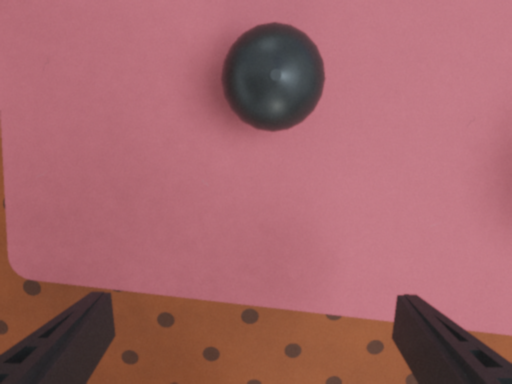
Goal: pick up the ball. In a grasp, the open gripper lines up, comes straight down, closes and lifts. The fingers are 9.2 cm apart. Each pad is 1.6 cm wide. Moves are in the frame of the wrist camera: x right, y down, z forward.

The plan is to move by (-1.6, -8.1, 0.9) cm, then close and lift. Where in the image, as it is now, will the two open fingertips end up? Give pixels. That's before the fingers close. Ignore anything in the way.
(78, 77) and (336, 80)

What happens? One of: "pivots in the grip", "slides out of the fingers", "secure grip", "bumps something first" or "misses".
secure grip
